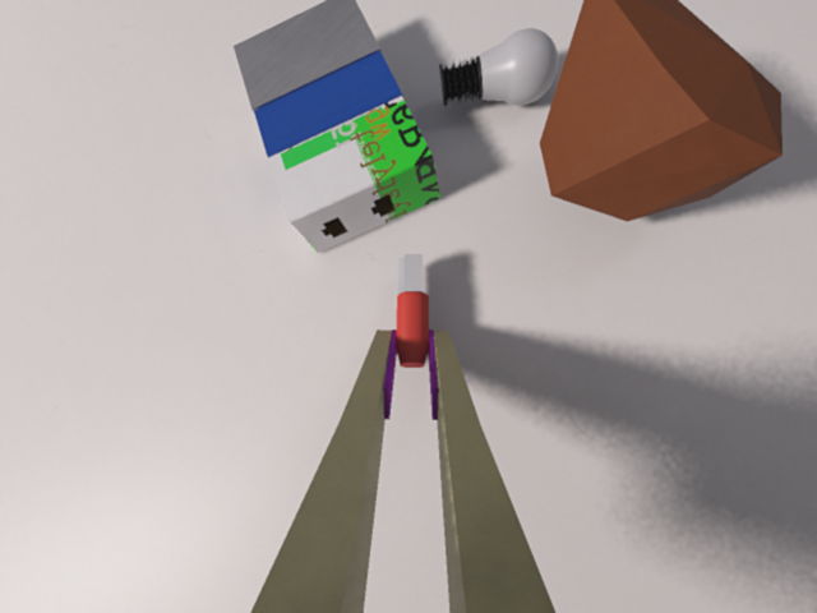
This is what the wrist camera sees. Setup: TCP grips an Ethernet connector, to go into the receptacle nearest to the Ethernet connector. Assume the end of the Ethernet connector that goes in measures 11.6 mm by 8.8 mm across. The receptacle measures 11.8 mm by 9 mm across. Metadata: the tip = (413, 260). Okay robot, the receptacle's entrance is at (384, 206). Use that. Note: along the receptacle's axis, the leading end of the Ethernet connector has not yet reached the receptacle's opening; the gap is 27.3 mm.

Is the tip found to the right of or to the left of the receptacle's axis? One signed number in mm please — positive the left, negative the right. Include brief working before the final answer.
Tip at (413, 260), receptacle at (384, 206)
Gap along the axis ≈ 27.3 mm
Pushed straight in, it lands at (389, 205)
Its miss has a component of 4.9 px to the right
Scale that way ≈ 2.47 px/mm
Offset = 4.9 / 2.47 = 2.0 mm
Final answer: -2.0

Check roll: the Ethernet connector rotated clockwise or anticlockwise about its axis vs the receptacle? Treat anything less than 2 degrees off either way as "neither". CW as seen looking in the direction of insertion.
Clockwise

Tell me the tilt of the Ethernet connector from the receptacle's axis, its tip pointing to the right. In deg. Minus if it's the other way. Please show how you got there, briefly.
Tip at (413, 260)
30 mm back along its center line: (412, 337)
If it were straight, that would be at (443, 330)
The difference has a component of 31.2 px to the left
At about 2.82 px/mm, that's 31.2 / 2.82 = 11.1 mm
Its tail end leans asin(11.1 / 30) = 22° that way, so its tip points to the right
Final answer: 22

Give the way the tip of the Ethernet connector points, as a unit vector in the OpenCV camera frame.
[0.02, -0.95, 0.31]

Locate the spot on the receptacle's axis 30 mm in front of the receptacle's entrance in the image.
(410, 267)

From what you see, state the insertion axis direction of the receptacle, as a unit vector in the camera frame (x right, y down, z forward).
[-0.35, -0.87, 0.36]

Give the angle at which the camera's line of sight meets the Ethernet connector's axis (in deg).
64
